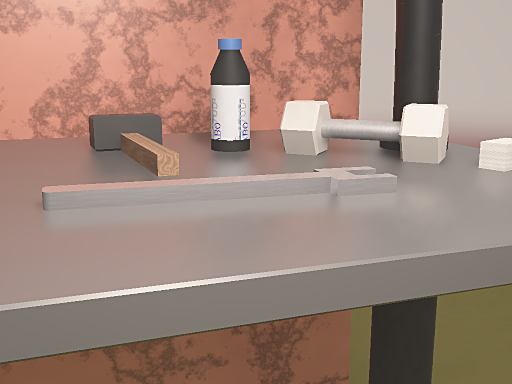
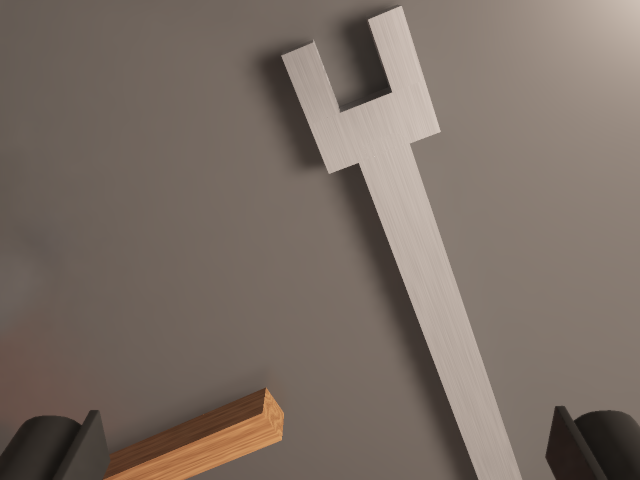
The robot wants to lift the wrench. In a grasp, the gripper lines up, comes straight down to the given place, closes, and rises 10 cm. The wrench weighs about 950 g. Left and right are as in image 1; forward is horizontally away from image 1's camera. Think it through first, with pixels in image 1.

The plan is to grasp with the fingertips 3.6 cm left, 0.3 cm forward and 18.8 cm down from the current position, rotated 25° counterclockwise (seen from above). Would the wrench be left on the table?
Open fingertips: [268, 172] and [301, 187]
Their height above the table: 0.4 cm
Way in: a finger hits the wrench at [308, 175].
Answer: Yes
